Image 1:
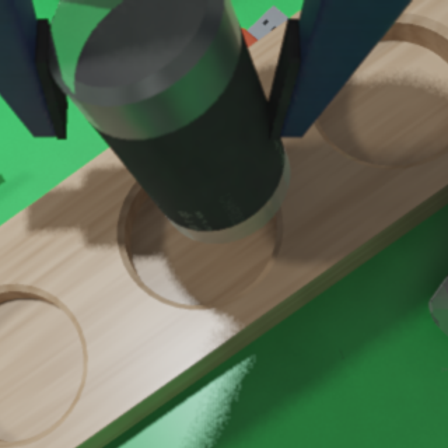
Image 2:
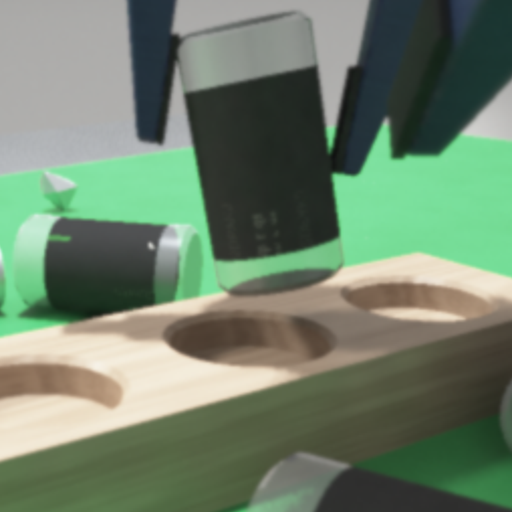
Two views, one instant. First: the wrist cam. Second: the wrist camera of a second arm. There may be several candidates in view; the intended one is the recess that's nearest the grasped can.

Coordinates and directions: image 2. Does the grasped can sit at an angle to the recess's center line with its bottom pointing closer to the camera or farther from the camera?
Closer

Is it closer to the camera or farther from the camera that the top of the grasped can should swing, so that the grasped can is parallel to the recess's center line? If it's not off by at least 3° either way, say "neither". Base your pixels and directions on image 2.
Closer

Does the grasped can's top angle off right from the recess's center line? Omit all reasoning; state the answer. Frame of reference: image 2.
No

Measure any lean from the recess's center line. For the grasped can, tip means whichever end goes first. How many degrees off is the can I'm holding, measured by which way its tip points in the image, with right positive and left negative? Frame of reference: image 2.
12°

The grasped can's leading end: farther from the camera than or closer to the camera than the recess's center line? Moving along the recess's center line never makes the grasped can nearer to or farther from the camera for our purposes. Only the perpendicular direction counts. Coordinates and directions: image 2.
Farther

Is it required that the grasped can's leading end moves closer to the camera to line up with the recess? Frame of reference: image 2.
Yes
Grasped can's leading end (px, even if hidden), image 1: [226, 185]
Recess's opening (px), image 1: [198, 228]
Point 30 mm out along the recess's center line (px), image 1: [183, 183]
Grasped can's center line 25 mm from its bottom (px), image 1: [194, 130]
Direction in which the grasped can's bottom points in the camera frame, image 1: [0.35, 0.27, 0.90]
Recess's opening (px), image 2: [249, 336]
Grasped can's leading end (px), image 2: [281, 281]
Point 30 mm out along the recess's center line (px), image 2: [254, 215]
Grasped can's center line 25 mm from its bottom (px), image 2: [265, 180]
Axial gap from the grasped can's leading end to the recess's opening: 12.2 mm
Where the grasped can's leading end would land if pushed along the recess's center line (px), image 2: [279, 328]
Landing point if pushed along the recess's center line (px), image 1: [229, 204]
